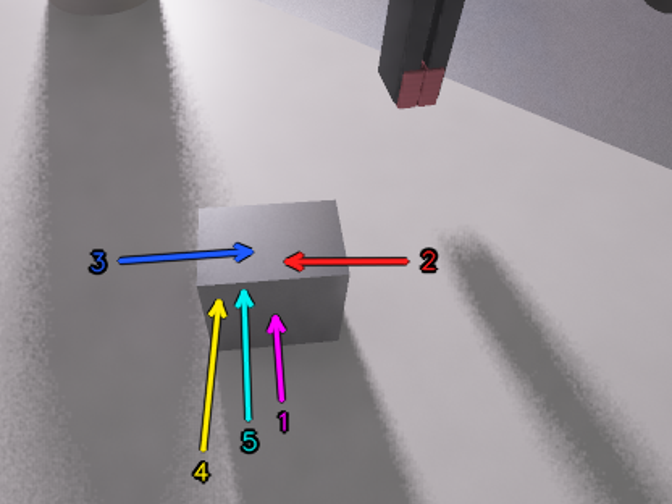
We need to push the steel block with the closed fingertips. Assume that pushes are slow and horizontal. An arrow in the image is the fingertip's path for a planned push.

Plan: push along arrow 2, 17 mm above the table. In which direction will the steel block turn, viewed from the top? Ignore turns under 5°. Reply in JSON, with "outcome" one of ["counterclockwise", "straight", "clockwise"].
{"outcome": "counterclockwise"}

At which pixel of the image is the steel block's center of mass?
(272, 278)

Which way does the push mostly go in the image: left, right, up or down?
left

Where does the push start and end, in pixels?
From (405, 261) to (287, 261)
